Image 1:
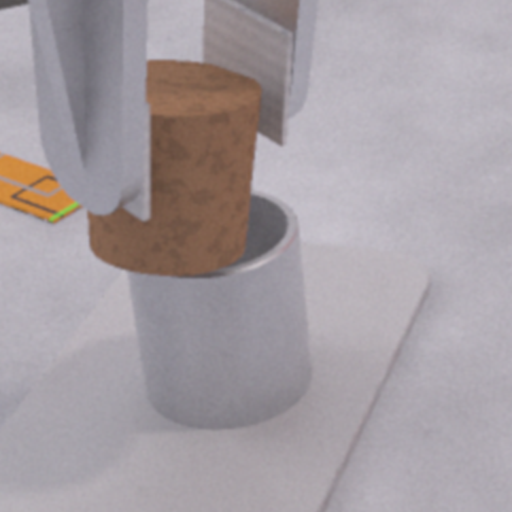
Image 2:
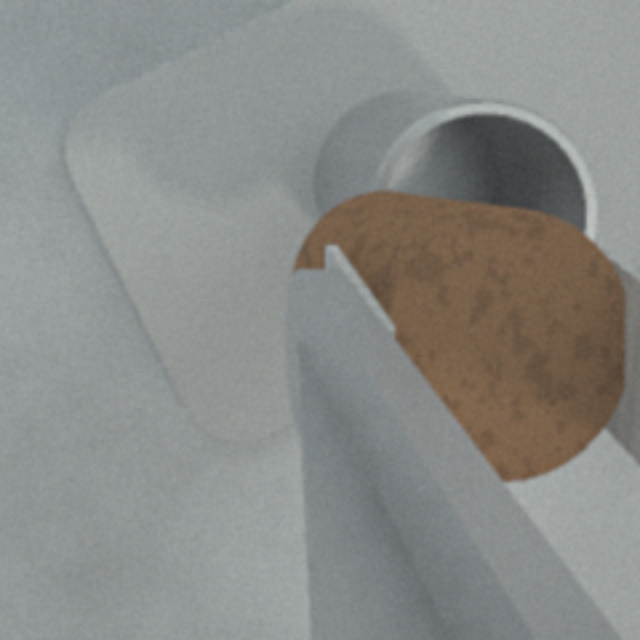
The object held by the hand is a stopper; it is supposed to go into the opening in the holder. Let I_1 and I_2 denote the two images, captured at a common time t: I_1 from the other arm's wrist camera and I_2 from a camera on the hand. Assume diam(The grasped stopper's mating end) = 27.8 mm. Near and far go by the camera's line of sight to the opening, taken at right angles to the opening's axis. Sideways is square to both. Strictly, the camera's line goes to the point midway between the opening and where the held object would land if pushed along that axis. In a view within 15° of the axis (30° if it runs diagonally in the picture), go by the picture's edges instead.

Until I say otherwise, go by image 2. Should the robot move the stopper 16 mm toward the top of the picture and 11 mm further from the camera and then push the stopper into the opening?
Not yet. Swing the stopper's back end 5° toward the bottom of the picture and 9° nearer to the camera, pivoting on its leading end. Then make that move, and slide it straight in.
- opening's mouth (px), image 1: (210, 229)
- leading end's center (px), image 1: (167, 244)
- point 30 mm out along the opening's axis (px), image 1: (191, 78)
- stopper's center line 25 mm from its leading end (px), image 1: (170, 102)
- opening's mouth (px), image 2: (485, 213)
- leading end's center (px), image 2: (383, 289)
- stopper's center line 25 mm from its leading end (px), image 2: (495, 338)
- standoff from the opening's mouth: 8 mm
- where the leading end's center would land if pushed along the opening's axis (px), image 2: (365, 275)
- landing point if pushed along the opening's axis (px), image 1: (173, 284)
